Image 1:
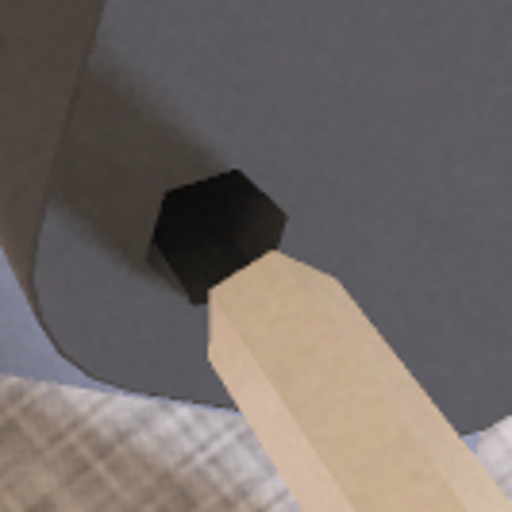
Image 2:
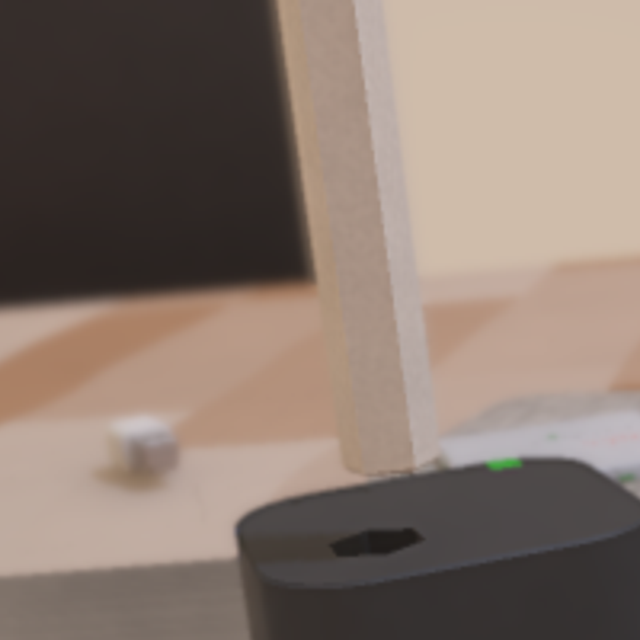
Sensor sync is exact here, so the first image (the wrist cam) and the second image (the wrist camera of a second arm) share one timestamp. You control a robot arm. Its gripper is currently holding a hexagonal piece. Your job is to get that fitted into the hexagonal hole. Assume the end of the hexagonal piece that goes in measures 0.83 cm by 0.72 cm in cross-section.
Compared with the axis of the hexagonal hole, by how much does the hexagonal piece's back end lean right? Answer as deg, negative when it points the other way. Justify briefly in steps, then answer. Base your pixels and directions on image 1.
Tip at (270, 316)
20 mm back along its center line: (381, 475)
If it were straight, that would be at (381, 475)
The difference has a component of 0.0 px left
At about 19.95 px/mm, that's 0.0 / 19.95 = 0.0 mm
Its back end leans asin(0.0 / 20) = 0° that way
Answer: 0
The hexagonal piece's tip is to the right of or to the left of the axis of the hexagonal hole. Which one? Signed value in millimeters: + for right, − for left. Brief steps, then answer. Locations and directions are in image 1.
Tip at (270, 316), hexagonal hole at (216, 238)
Gap along the axis ≈ 6.7 mm
Pushed straight in, it lands at (239, 271)
Its miss has a component of 24.6 px right
Scale that way ≈ 16.91 px/mm
Offset = 24.6 / 16.91 = 1.5 mm
Answer: 1.5
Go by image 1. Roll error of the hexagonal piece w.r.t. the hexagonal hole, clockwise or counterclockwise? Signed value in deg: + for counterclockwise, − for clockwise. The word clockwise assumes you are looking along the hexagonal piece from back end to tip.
16
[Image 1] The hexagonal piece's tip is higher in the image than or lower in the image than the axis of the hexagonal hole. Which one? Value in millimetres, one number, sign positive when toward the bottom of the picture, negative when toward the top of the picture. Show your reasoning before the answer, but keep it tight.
Tip at (270, 316), hexagonal hole at (216, 238)
Gap along the axis ≈ 6.7 mm
Pushed straight in, it lands at (239, 271)
Its miss has a component of 34.2 px toward the bottom of the picture
Scale that way ≈ 16.11 px/mm
Offset = 34.2 / 16.11 = 2.1 mm
Answer: 2.1
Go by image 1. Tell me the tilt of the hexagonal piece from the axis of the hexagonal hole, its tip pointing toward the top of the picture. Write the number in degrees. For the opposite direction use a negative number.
0
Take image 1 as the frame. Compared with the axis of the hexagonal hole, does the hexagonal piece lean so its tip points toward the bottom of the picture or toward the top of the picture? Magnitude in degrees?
0°
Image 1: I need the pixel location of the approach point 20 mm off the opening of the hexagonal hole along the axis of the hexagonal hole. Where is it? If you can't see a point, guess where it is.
(315, 381)
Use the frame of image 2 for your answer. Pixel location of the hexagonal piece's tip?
(392, 466)
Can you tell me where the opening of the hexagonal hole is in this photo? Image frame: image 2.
(376, 542)
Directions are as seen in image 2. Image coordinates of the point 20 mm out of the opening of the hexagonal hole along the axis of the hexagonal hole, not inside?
(344, 308)
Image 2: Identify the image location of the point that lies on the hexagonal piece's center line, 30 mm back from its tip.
(343, 100)
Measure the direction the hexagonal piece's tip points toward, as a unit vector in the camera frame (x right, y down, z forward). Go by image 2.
[0.12, 0.97, 0.23]
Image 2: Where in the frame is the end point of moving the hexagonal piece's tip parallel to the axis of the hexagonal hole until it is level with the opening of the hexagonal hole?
(402, 543)
